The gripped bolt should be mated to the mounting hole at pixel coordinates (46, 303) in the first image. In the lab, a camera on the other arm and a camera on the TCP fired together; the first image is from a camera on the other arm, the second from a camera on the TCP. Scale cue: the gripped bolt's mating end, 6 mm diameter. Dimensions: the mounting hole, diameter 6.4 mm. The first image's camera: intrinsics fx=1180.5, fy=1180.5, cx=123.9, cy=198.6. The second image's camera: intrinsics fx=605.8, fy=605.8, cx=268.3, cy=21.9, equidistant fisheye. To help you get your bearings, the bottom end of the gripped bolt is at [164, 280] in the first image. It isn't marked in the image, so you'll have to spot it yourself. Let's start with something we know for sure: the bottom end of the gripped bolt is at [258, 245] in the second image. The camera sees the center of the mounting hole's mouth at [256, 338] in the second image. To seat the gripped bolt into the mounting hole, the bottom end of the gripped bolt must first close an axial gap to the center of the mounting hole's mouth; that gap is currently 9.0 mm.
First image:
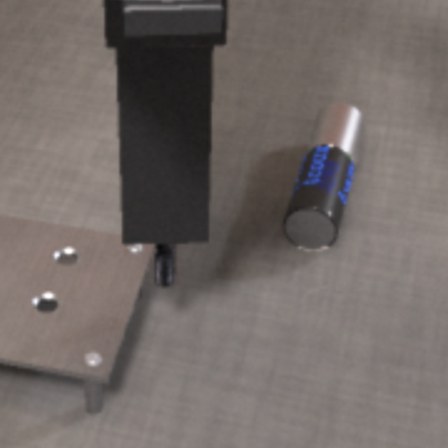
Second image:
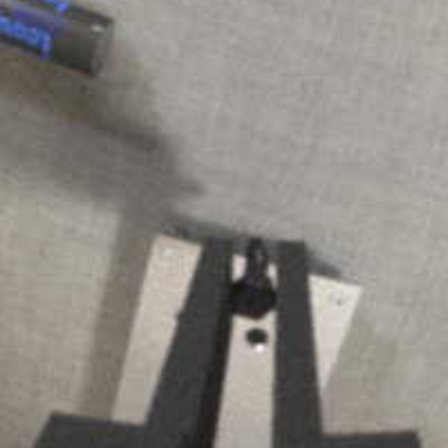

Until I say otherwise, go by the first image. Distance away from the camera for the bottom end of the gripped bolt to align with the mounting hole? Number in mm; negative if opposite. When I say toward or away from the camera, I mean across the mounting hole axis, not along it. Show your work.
The first image: leading end at [164, 280], mounting hole at [46, 303]
The second image: leading end at [258, 245], mounting hole at [256, 338]
Let g be the gap along the axis, d the offset away from the first image's camera, and s the offset to the right in the first image
s ≈ 34.2 mm
In the first image it looks 4.4 mm out along the axis: 0.73 g + 0.68 d - 0.05 s = 4.4
In the second image it looks -1.5 mm across the axis (right is positive): -1.0 d - 0.07 s = -1.5
Solving: g = 9.2 mm, d = -0.9 mm
So: 0.9
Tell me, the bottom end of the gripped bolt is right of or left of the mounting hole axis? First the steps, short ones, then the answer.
Leading end at [164, 280], mounting hole at [46, 303]
Gap along the axis ≈ 9.0 mm
Pushed straight in, it lands at [163, 303]
Its miss has a component of 116.7 px right
Scale that way ≈ 3.41 px/mm
Offset = 116.7 / 3.41 = 34.2 mm
So: right
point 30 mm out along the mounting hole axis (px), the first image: [42, 223]
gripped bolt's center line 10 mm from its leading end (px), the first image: [165, 254]
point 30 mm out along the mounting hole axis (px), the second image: [251, 396]
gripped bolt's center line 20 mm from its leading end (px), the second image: [255, 276]
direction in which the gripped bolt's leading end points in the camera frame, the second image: [0.02, -0.01, 1.00]
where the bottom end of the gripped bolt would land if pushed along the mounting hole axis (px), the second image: [259, 234]
